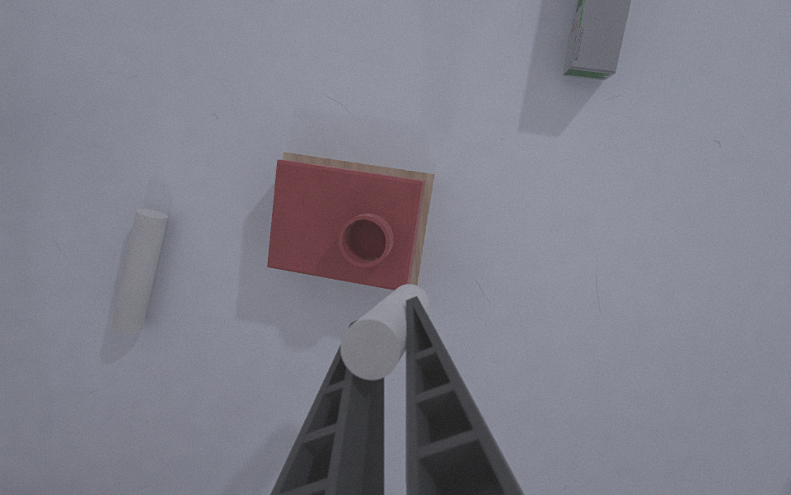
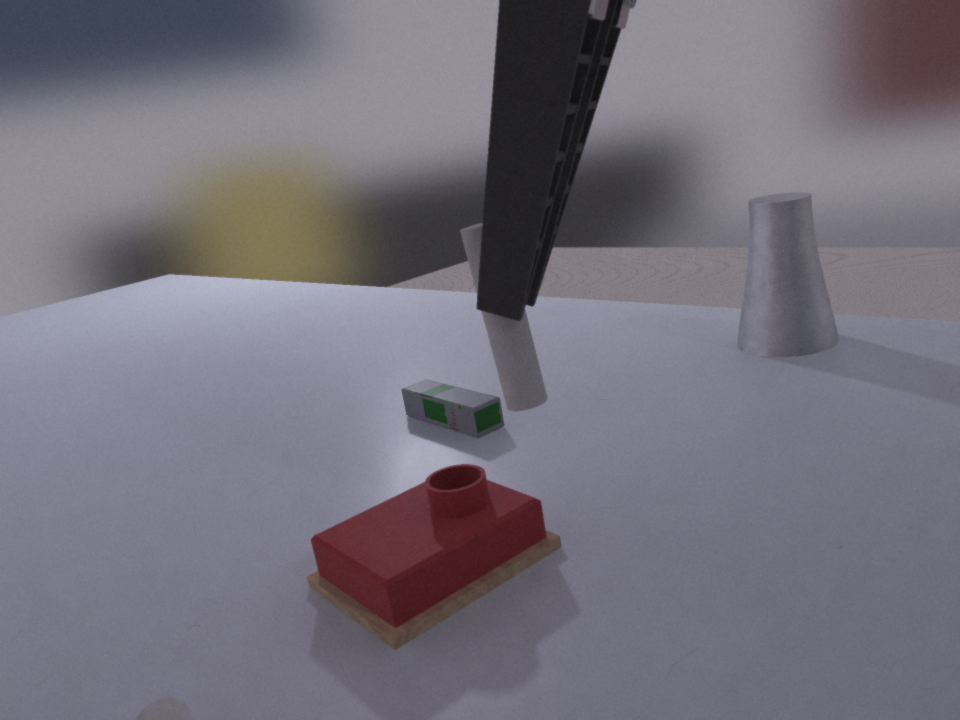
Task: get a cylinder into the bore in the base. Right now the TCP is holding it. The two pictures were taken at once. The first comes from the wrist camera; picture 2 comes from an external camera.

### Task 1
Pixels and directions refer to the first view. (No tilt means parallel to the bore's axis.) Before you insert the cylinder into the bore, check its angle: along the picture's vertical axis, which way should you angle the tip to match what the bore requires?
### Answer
Up
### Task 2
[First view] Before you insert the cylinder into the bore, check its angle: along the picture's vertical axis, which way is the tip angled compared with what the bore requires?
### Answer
Down
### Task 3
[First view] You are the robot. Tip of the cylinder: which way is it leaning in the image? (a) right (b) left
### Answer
a
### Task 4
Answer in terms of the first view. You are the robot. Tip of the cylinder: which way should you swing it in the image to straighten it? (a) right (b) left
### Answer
b
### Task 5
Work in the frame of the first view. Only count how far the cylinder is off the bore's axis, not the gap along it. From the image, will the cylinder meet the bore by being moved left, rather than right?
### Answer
Yes
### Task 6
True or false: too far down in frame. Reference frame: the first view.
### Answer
True
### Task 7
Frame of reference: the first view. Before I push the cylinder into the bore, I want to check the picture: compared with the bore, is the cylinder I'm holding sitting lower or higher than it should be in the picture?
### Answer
lower
